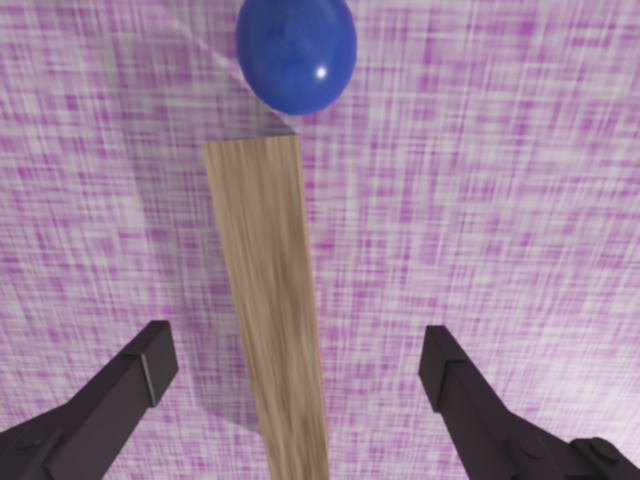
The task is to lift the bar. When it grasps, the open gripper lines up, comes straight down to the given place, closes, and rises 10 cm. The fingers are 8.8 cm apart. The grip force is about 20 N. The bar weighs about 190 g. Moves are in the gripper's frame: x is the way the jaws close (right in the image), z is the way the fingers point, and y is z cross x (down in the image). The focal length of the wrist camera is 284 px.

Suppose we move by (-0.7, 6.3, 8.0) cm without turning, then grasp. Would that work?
Yes.

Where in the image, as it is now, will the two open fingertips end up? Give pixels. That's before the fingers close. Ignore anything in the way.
(235, 339) and (361, 341)

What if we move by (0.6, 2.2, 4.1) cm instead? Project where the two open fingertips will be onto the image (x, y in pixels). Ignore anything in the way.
(231, 325) and (400, 328)

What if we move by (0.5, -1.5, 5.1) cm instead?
(229, 253) and (402, 256)

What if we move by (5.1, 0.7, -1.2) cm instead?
(316, 393) and (586, 397)

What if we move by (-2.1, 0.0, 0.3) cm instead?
(122, 339) and (361, 343)

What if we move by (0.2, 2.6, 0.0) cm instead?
(191, 400) and (417, 404)

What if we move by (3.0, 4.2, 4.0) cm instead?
(278, 358) and (441, 361)

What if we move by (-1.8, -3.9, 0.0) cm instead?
(96, 244) and (378, 249)

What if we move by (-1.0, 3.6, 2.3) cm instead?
(190, 374) and (374, 377)
